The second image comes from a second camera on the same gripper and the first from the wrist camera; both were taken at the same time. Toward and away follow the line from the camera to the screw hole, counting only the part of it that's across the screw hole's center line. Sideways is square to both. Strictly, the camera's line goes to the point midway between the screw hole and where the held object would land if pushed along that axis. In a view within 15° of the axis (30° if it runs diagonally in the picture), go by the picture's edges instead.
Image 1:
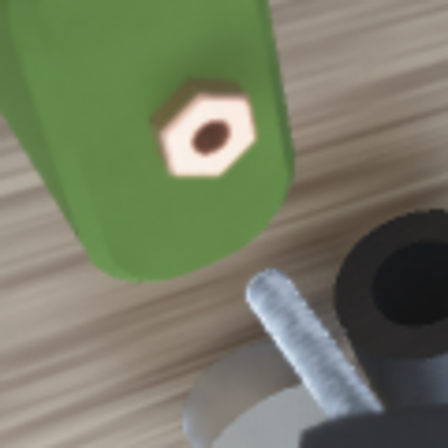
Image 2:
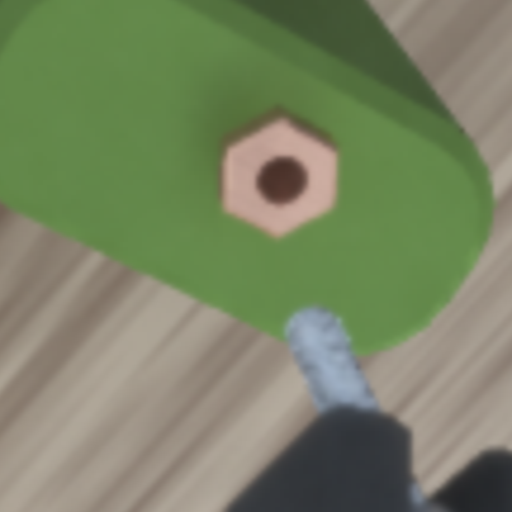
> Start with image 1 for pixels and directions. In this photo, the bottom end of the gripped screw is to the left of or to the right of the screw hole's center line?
left
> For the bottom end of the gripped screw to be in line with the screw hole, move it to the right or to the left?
right
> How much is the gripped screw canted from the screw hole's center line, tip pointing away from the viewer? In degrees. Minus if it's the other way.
0.0
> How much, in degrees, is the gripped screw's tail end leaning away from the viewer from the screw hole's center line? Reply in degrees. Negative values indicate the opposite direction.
0.0
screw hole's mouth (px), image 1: (211, 137)
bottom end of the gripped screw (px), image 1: (264, 284)
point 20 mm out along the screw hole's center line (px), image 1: (309, 270)
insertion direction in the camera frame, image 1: [-0.50, -0.63, 0.59]
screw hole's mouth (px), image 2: (282, 180)
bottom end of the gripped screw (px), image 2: (312, 329)
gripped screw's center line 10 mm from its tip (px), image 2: (343, 396)
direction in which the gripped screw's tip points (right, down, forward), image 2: [-0.25, -0.42, 0.87]
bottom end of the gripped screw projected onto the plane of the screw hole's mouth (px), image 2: (263, 223)
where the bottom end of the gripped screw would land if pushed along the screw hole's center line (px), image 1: (175, 158)
